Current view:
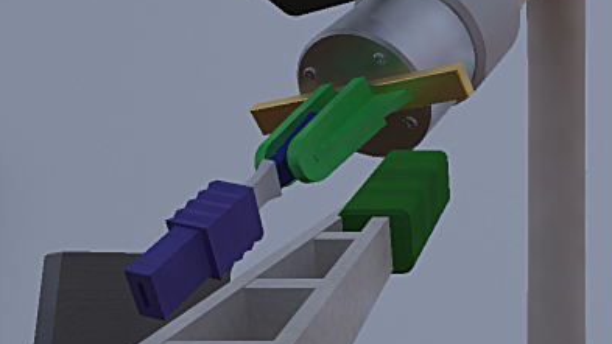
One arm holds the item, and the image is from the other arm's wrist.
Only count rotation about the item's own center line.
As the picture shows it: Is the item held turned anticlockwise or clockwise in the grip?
clockwise
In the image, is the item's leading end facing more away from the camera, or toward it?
toward
